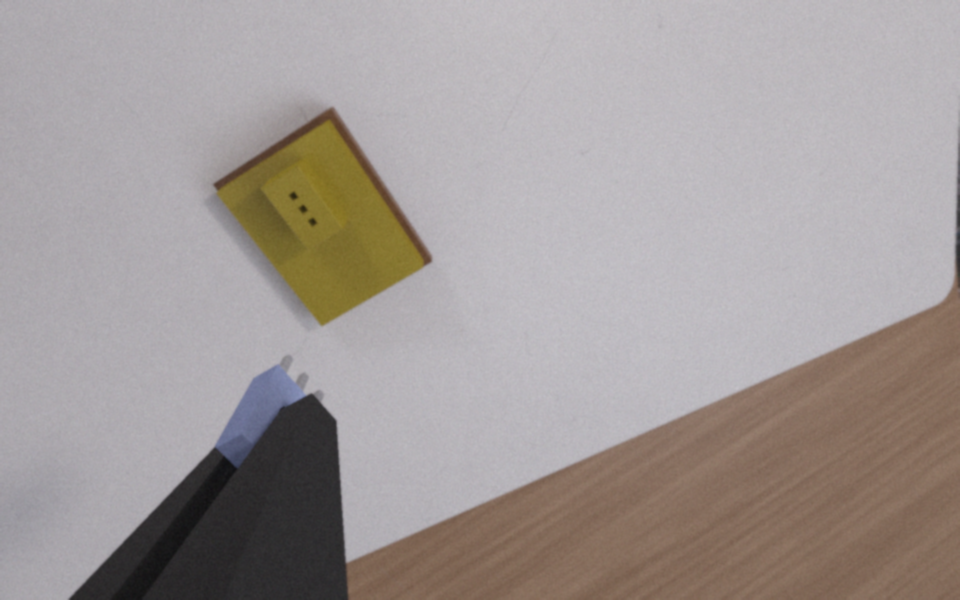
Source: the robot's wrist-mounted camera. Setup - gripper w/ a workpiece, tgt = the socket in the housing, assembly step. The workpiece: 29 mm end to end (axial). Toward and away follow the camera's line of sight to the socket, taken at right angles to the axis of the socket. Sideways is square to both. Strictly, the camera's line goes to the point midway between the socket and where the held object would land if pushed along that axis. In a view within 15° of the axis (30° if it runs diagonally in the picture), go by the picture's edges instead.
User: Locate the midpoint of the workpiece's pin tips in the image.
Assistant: (304, 376)

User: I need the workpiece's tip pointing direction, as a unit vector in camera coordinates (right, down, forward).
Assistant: [0.00, -0.45, 0.89]

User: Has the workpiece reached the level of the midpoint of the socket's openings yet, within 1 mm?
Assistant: no

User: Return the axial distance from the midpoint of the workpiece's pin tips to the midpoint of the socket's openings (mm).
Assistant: 86.9 mm

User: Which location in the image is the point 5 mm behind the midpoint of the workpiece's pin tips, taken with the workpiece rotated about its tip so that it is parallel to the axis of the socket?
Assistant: (299, 389)

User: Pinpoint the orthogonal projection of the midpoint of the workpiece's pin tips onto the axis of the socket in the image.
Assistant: (226, 332)

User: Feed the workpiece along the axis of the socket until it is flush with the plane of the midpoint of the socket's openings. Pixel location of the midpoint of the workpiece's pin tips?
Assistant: (348, 240)

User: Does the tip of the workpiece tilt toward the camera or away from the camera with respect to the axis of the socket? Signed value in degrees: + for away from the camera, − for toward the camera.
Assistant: -5

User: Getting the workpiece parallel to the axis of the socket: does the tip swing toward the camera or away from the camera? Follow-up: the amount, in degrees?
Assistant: away, 5°

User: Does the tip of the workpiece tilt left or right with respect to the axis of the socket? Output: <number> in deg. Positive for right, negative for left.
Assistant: 3

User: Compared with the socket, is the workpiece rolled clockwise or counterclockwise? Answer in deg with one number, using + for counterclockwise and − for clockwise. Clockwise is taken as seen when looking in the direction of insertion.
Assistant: 2

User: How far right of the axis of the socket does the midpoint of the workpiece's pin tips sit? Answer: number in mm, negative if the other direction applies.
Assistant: 17.3

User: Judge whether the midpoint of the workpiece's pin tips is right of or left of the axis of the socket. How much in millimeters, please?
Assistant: right, 17.3 mm

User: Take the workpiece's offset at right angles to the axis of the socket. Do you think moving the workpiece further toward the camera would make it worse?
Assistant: No

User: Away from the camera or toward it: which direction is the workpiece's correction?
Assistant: Toward the camera.
